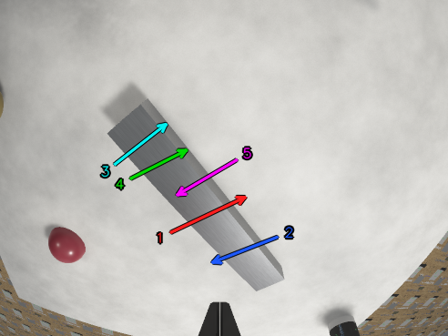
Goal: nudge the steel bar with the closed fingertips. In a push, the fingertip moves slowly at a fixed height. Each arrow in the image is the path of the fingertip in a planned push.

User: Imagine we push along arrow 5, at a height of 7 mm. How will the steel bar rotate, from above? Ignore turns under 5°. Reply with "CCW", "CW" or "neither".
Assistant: CCW
